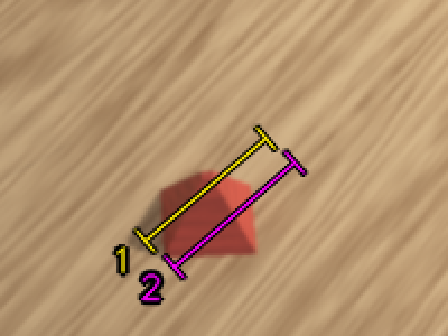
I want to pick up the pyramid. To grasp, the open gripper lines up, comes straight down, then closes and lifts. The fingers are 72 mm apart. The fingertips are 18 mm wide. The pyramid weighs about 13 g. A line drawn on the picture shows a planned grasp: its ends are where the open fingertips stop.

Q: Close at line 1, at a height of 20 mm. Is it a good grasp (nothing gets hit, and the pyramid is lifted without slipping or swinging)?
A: No
